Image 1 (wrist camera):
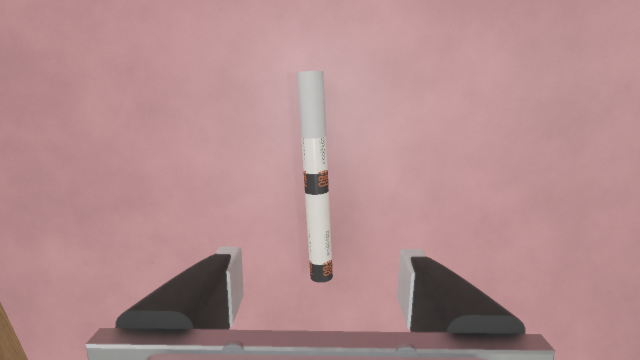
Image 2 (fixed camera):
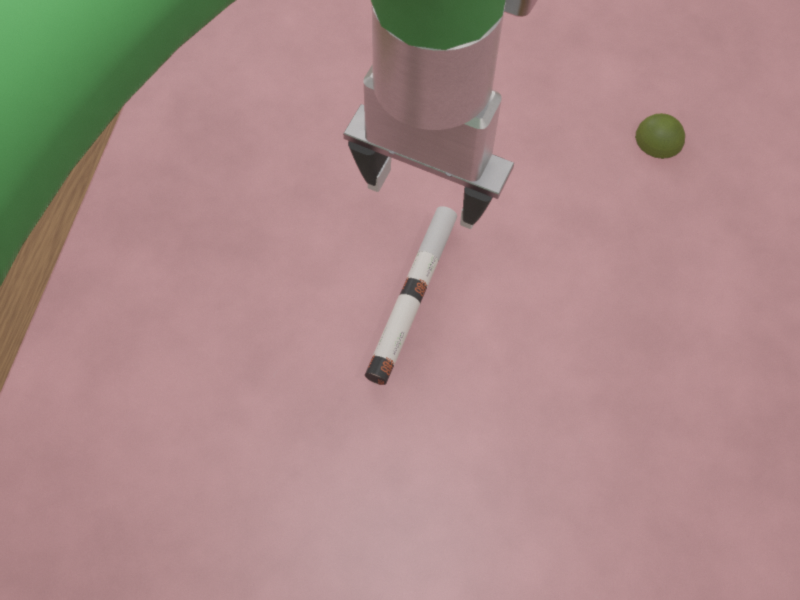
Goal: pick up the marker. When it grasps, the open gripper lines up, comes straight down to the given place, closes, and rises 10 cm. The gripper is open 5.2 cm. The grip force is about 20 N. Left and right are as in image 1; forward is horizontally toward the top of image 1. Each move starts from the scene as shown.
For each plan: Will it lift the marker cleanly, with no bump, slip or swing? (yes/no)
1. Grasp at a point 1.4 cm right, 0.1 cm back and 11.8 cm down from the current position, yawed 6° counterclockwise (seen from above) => no
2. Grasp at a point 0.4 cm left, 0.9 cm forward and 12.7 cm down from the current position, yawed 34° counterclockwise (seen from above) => yes
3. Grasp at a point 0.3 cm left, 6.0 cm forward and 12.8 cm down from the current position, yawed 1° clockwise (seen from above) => yes
